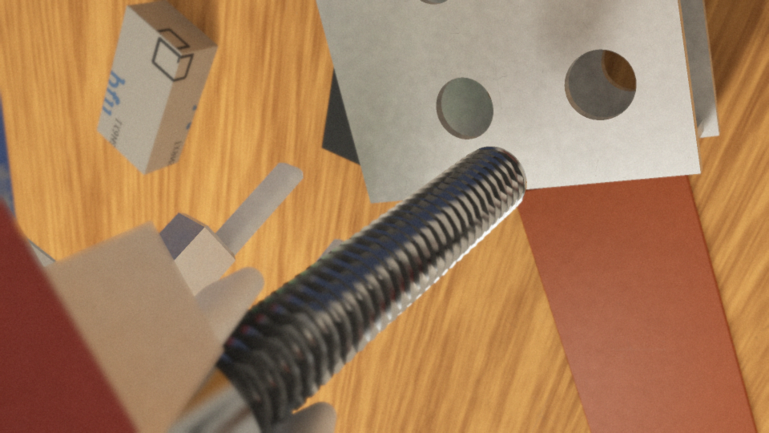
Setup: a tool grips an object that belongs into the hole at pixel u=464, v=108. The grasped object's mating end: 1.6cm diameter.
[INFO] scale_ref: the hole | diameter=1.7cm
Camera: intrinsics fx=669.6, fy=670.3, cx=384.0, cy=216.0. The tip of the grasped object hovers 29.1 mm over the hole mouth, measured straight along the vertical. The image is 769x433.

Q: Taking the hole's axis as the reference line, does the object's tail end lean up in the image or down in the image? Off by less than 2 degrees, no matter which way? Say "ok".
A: down

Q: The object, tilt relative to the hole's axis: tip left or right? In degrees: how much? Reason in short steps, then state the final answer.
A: Tip at (495, 178)
50 mm back along its center line: (370, 279)
If it were straight, that would be at (379, 270)
The difference has a component of 10.0 px left
At about 5.27 px/mm, that's 10.0 / 5.27 = 1.9 mm
Its tail end leans asin(1.9 / 50) = 2° that way, so its tip points right
=> right, 2 degrees

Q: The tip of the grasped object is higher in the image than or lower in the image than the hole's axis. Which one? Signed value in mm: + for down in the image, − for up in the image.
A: +6.2

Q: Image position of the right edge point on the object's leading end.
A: (525, 184)

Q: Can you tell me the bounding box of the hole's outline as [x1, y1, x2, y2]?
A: [436, 77, 493, 139]

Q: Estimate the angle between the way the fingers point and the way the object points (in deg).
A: 37 degrees

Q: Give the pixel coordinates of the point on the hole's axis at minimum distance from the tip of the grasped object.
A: (412, 136)

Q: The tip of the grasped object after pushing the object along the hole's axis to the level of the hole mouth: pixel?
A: (538, 143)
